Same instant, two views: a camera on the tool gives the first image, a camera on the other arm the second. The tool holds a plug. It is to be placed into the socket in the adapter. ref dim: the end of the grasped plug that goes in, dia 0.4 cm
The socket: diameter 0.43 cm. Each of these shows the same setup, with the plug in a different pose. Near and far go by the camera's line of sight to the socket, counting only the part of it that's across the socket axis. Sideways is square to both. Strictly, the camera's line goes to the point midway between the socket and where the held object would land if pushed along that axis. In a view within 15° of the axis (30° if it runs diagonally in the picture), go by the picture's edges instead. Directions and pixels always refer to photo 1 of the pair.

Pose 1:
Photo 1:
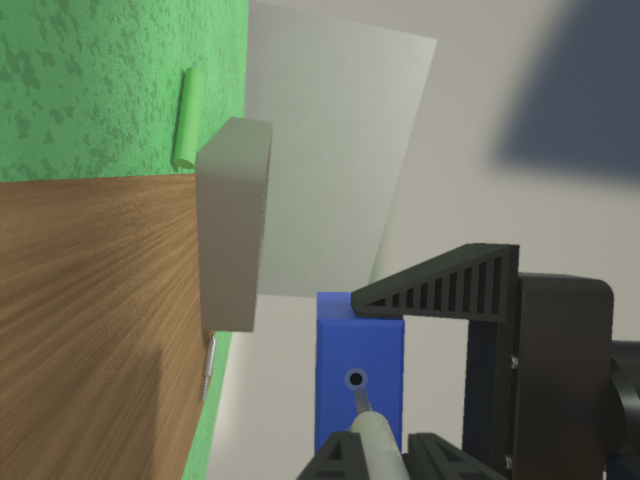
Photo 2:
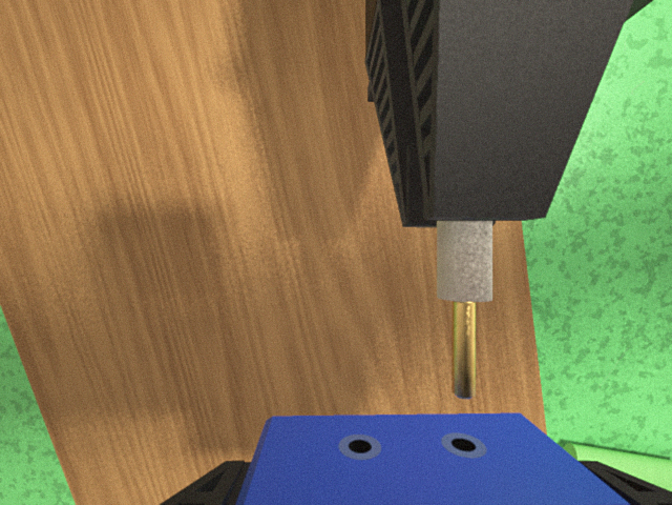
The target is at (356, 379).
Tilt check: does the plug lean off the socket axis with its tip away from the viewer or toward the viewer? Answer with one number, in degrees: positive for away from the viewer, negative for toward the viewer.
0.0
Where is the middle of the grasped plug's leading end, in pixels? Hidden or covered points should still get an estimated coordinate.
(359, 392)
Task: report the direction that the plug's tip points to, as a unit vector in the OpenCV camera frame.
[-0.01, -0.02, 1.00]

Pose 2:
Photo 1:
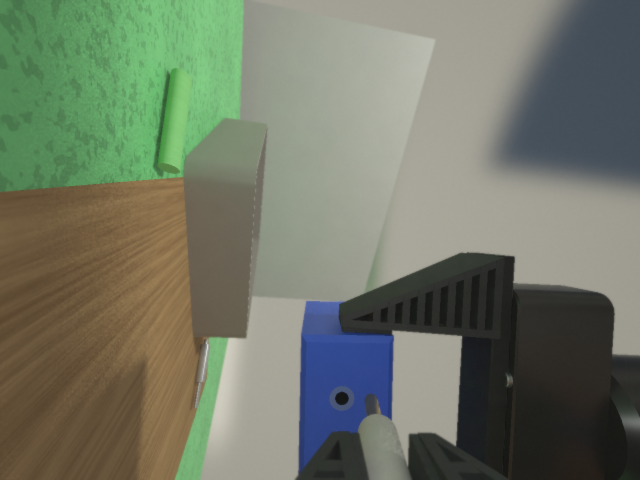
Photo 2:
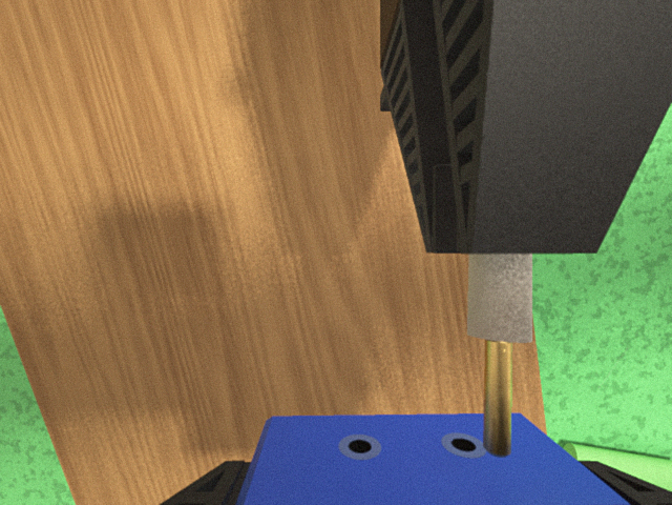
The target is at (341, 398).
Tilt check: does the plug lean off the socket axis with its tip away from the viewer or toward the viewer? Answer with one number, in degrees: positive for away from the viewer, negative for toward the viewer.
4.6
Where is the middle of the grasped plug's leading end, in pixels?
(370, 399)
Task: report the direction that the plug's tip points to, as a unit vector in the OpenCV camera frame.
[0.08, 0.04, 1.00]

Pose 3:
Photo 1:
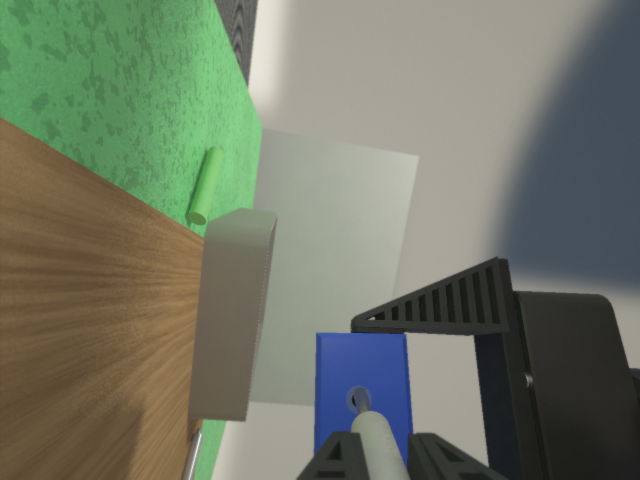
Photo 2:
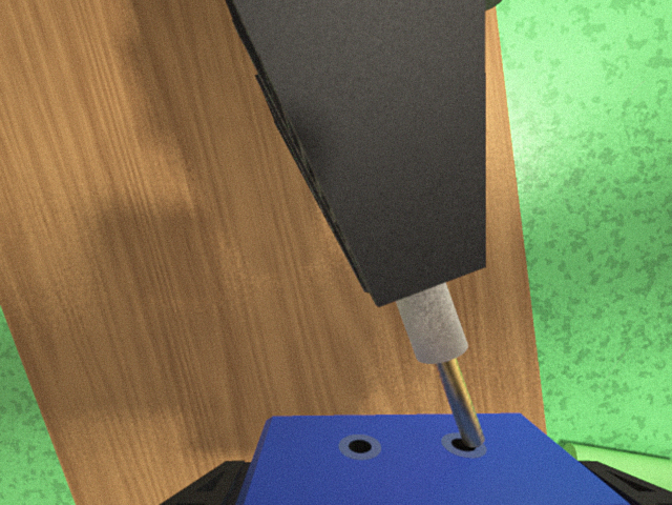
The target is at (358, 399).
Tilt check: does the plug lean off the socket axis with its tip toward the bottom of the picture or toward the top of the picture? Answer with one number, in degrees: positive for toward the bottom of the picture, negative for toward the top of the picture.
-20.3
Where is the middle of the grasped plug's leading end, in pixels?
(359, 392)
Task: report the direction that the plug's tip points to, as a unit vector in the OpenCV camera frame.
[-0.01, -0.02, 1.00]

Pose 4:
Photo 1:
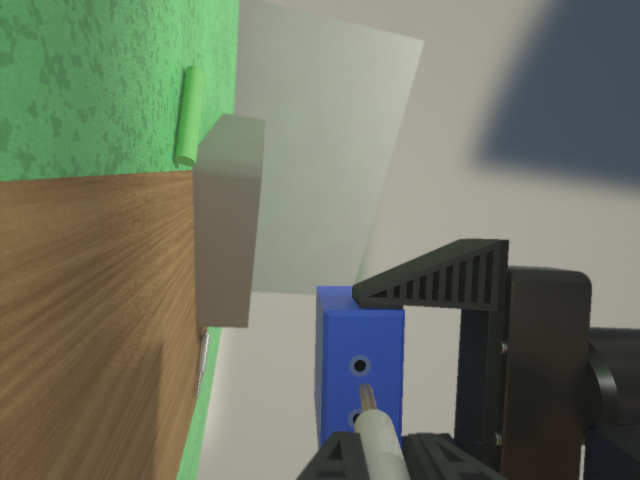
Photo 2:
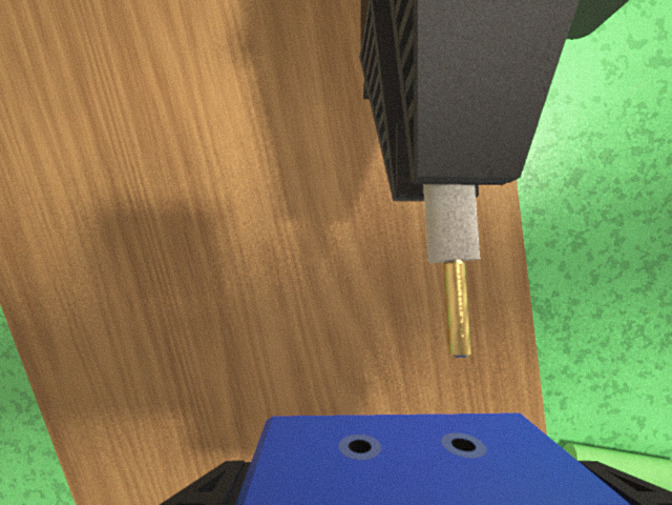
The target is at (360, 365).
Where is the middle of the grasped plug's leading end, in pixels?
(365, 388)
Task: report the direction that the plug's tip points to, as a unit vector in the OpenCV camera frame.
[0.03, -0.06, 1.00]

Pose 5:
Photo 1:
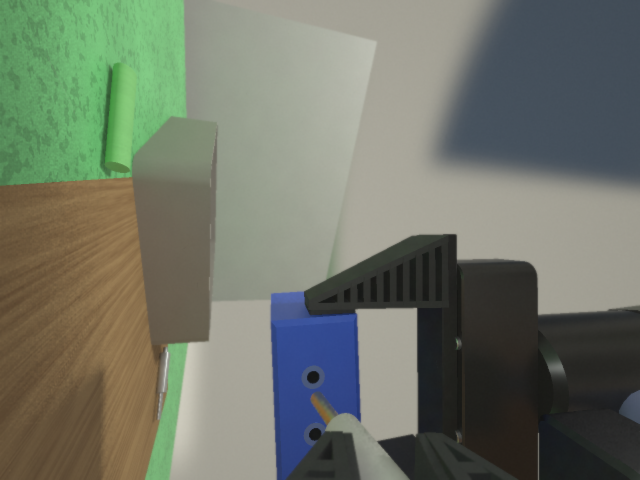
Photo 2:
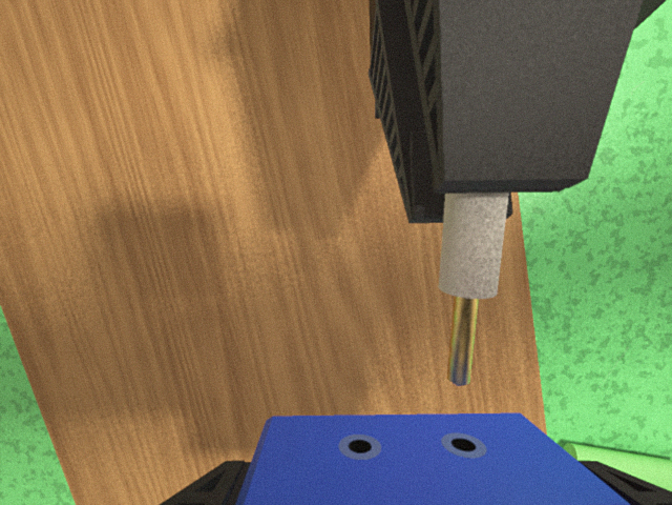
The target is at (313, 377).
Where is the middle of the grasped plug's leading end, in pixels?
(316, 397)
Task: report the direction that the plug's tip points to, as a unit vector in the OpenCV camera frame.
[-0.36, -0.01, 0.93]

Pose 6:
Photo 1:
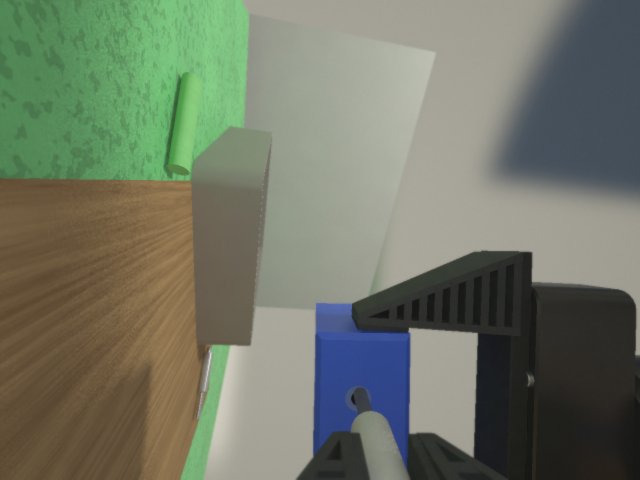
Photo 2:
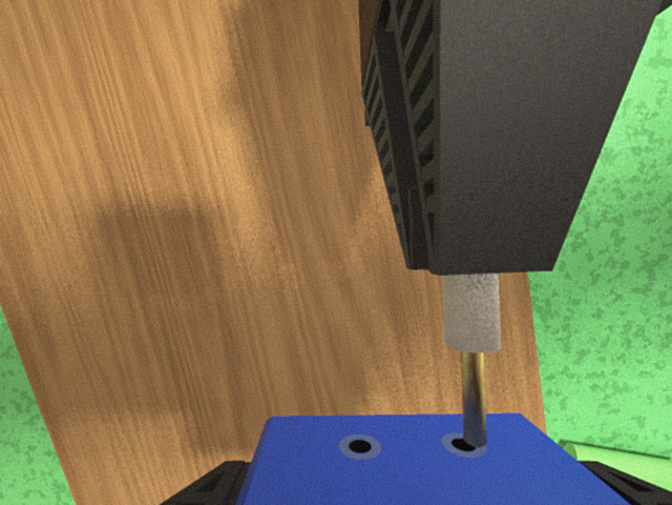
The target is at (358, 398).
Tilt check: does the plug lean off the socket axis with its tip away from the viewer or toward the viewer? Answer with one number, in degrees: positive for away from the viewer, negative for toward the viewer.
-2.1
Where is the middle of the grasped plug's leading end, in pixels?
(359, 392)
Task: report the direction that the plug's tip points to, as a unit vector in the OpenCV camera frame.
[-0.01, -0.02, 1.00]
